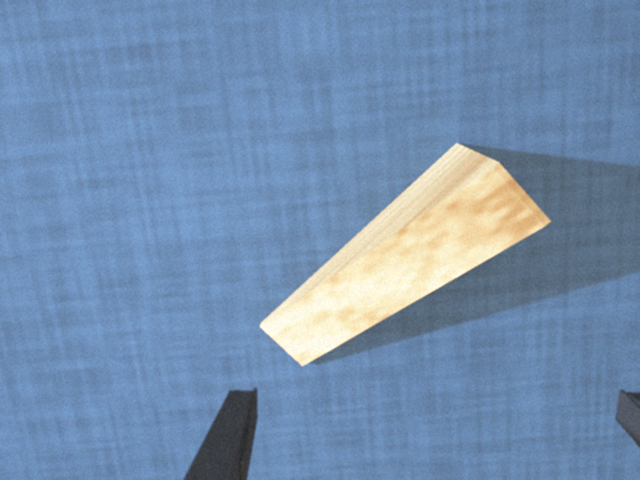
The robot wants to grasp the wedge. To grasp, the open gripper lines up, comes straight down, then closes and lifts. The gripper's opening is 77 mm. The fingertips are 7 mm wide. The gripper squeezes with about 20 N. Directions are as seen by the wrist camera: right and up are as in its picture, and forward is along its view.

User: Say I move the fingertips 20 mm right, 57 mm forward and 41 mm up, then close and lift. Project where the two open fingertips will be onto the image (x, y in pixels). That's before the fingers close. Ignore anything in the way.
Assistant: [340, 220] and [586, 222]

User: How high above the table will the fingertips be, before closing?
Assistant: 26 mm

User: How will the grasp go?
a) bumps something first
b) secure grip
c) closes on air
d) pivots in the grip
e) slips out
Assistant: b
